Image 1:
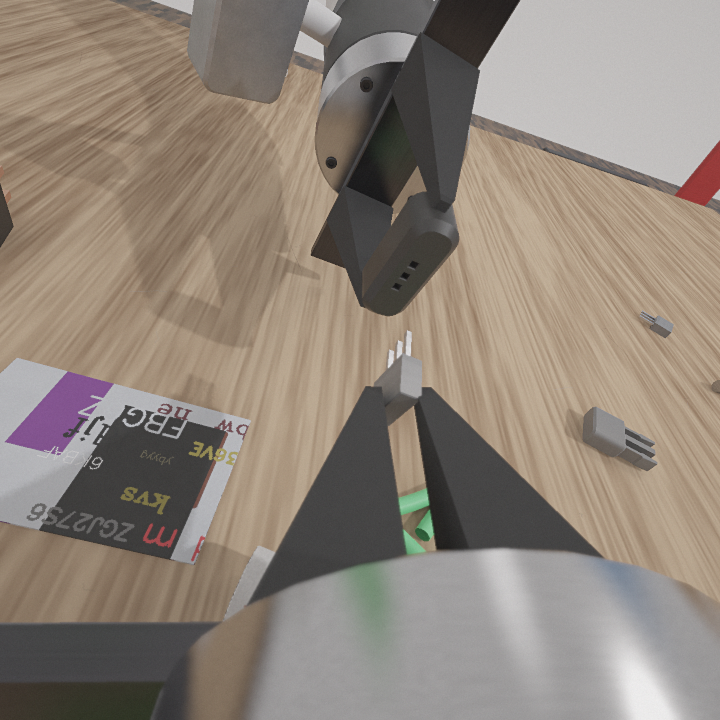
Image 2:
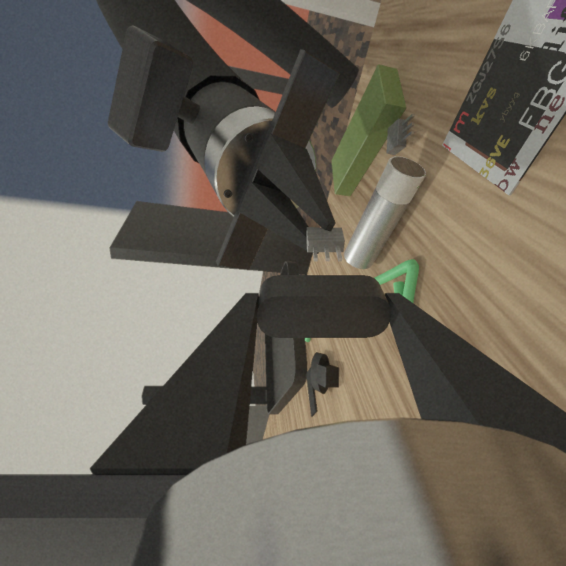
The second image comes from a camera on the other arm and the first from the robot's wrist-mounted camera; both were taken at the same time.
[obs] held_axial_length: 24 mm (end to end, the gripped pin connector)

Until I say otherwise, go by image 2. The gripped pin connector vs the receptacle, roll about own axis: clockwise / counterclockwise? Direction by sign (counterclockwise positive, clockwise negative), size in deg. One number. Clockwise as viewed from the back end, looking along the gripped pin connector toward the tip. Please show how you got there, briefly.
Across its tip, its midline runs from (314, 259) to (342, 259)
Matched to the receptacle, that would run from (314, 259) to (342, 259)
So it's rolled about 0°
Answer: 0
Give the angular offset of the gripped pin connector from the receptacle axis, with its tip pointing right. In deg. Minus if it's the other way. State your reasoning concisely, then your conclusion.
Tip at (328, 259)
20 mm back along its center line: (324, 236)
If it were straight, that would be at (323, 240)
The difference has a component of 1.7 px right
At about 2.16 px/mm, that's 1.7 / 2.16 = 0.8 mm
Its back end leans asin(0.8 / 20) = 2° that way, so its tip points left
Answer: -2
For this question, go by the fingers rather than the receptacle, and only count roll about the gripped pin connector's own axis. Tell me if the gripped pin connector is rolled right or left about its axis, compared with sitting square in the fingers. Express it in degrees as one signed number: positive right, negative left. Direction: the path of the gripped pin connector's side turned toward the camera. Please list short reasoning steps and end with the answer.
Across its tip, its midline runs from (314, 259) to (342, 259)
Square in the fingers, that would run from (315, 254) to (340, 264)
So it's rolled about 25° left
Answer: -25
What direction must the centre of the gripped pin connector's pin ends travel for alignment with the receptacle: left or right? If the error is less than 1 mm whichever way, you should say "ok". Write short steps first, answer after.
Tip at (328, 259), receptacle at (318, 288)
Gap along the axis ≈ 22.8 mm
Pushed straight in, it lands at (334, 288)
Its miss has a component of 15.9 px right
Scale that way ≈ 2.81 px/mm
Offset = 15.9 / 2.81 = 5.7 mm
Answer: Left
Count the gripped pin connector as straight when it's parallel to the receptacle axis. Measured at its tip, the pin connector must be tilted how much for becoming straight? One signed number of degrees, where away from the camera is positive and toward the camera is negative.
-6°
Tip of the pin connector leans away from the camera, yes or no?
Yes
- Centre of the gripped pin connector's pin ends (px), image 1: (398, 342)
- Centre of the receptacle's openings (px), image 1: (405, 276)
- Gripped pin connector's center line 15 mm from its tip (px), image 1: (396, 384)
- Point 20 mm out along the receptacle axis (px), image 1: (409, 324)
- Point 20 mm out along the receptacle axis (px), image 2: (314, 263)
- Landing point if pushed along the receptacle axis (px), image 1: (395, 288)
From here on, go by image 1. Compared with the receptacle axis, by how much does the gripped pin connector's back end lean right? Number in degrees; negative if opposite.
-6
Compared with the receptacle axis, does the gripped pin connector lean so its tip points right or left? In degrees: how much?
6° right
